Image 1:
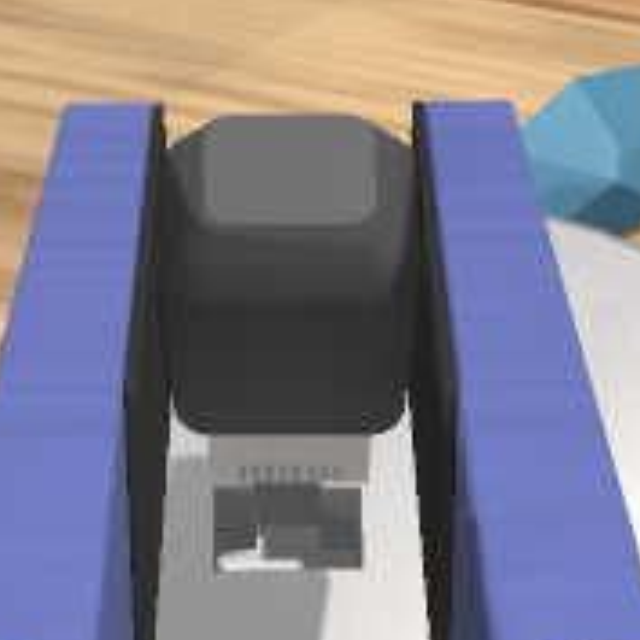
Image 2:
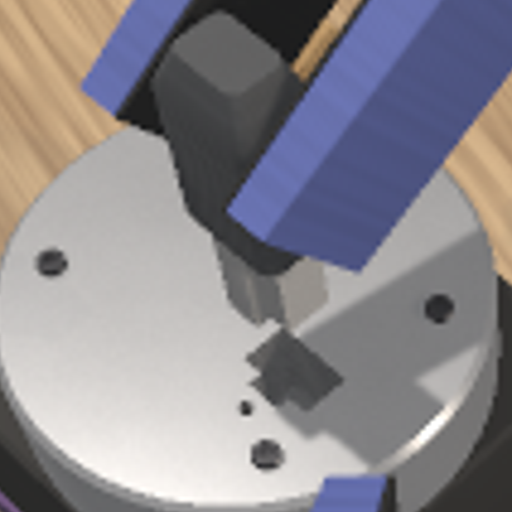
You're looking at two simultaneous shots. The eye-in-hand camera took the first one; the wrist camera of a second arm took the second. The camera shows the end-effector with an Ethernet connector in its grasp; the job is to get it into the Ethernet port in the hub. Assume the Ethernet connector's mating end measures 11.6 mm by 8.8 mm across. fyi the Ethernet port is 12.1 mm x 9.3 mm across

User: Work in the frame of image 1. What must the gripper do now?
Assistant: It's lined up and straight, so push it straight in.
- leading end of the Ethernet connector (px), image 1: [289, 442]
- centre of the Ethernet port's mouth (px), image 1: [287, 527]
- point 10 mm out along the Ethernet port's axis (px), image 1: [286, 482]
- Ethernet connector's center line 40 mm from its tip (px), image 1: [289, 190]
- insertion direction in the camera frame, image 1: [0.01, 0.52, 0.85]
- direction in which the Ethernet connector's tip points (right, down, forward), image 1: [0.00, 0.52, 0.86]
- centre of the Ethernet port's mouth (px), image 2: [294, 369]
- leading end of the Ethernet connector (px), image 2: [277, 291]
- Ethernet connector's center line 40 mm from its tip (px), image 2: [230, 71]
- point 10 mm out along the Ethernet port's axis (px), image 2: [285, 328]
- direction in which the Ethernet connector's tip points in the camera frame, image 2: [-0.05, 0.49, 0.87]
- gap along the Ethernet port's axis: 18 mm
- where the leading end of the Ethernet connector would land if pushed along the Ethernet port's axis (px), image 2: [293, 367]
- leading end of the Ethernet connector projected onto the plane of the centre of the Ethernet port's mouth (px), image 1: [290, 528]
